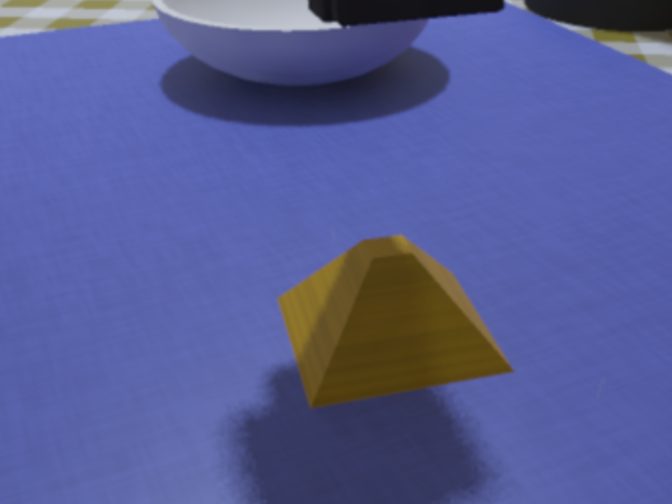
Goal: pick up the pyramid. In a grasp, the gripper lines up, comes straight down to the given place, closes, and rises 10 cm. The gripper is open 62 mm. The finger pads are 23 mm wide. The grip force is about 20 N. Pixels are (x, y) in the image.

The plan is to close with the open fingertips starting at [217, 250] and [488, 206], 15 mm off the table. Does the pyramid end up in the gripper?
No.
